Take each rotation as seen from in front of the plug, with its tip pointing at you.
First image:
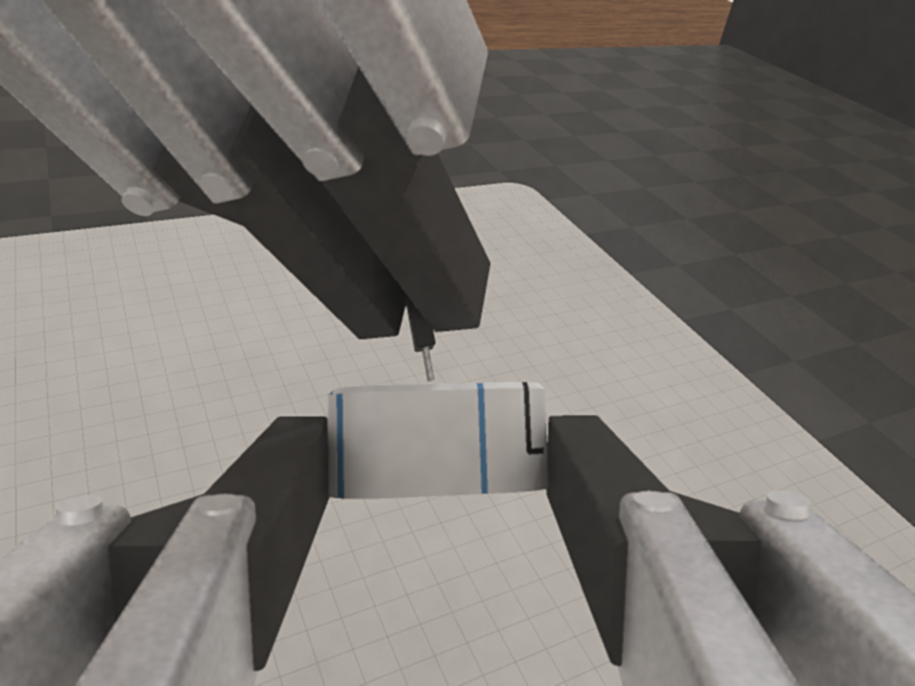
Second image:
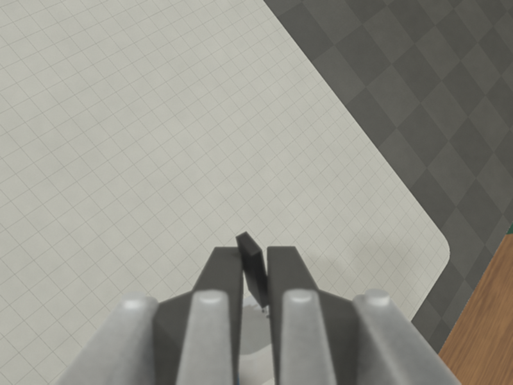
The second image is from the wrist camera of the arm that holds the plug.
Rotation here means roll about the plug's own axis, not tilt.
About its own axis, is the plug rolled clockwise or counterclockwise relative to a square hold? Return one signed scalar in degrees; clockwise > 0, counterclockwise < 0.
31

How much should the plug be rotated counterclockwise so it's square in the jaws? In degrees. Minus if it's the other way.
31
